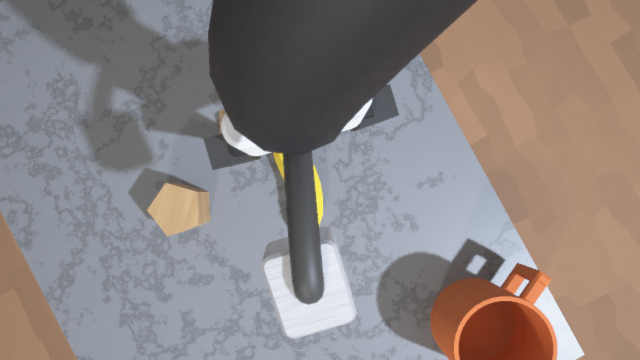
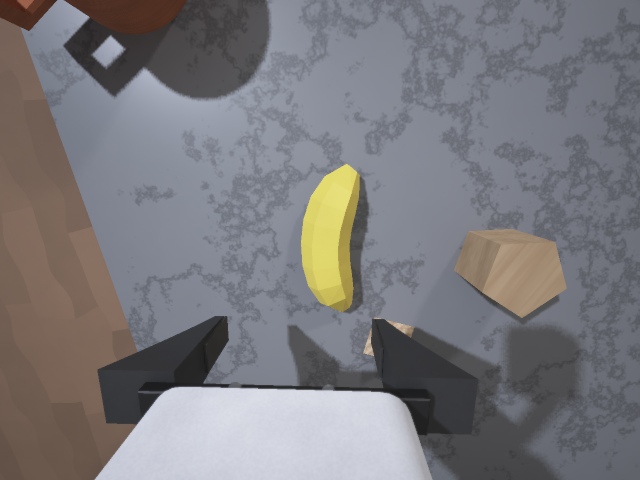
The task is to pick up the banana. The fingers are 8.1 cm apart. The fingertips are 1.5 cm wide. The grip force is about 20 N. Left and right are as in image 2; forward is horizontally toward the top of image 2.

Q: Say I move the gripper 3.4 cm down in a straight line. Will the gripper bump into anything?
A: No.
